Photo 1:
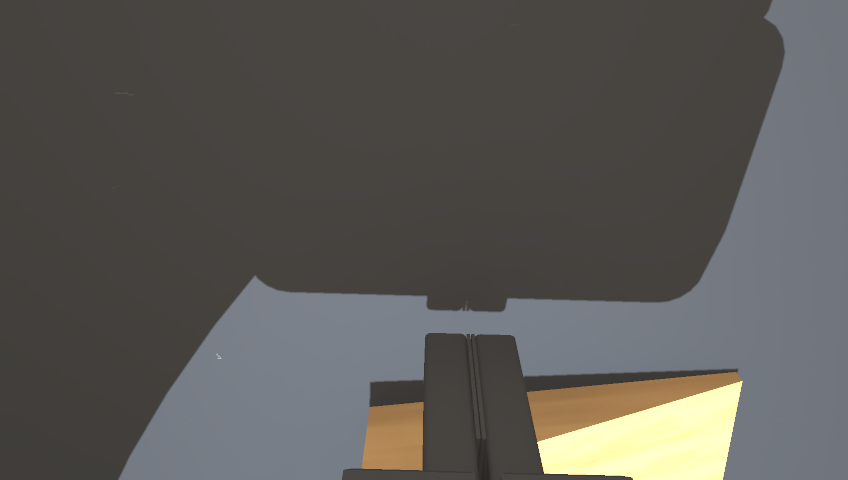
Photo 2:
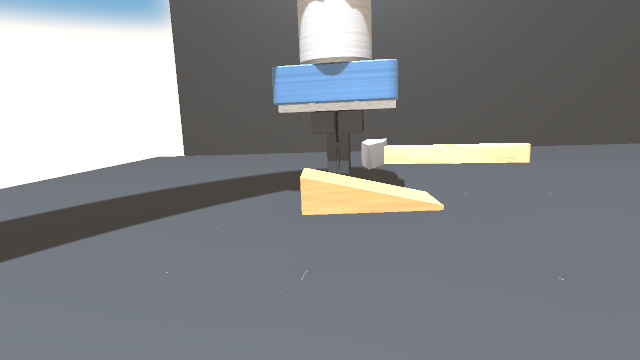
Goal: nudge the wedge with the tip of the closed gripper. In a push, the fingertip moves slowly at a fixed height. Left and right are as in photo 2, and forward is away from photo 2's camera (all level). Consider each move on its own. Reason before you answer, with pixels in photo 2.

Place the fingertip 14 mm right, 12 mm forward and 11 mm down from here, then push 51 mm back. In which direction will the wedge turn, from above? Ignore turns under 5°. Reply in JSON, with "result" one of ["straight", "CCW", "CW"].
Center of mass: (351, 193)
Path: (356, 183) to (362, 195)
Looking along the push, its line passes 9 mm left of the center of mass.
Pushing on the left turns it clockwise.
Answer: {"result": "CW"}

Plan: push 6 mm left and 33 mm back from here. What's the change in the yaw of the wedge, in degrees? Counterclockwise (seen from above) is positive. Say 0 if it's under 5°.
Center of mass: (351, 193)
Path: (339, 172) to (333, 179)
Looking along the push, its line passes 14 mm right of the center of mass.
Pushing on the right turns it counterclockwise.
Answer: 9

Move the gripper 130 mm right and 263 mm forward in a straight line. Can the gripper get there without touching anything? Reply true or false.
Path of the gripper's tip: (339, 172) to (418, 142)
Height above the table: 16 mm to 16 mm
After 169 mm, a finger hits the hammer at (402, 147).
Answer: false

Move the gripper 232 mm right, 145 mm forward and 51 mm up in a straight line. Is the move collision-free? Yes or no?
Path of the gripper's tip: (339, 172) to (533, 102)
Height above the table: 16 mm to 67 mm
Nothing is in the way.
Answer: Yes

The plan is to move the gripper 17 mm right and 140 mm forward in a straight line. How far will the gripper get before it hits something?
Path of the gripper's tip: (339, 172) to (348, 154)
Height above the table: 16 mm to 16 mm
Nothing is in the way.
Answer: All the way

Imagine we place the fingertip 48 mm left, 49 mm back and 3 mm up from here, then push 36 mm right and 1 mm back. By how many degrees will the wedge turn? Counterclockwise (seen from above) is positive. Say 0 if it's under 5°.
Center of mass: (351, 193)
Path: (272, 181) to (325, 179)
Looking along the push, its line passes 1 mm right of the center of mass.
That leaves almost no lever to turn it.
Answer: 0

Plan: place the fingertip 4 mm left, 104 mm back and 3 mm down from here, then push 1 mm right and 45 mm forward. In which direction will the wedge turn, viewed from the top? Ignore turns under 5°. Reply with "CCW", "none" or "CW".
Center of mass: (351, 193)
Path: (341, 205) to (338, 190)
Looking along the push, its line passes 9 mm left of the center of mass.
Pushing on the left turns it clockwise.
Answer: CW

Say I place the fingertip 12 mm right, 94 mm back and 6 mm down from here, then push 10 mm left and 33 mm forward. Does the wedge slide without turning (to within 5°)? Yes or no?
Center of mass: (351, 193)
Path: (369, 206) to (347, 195)
Looking along the push, its line passes 7 mm left of the center of mass.
Pushing on the left turns it clockwise.
Answer: No
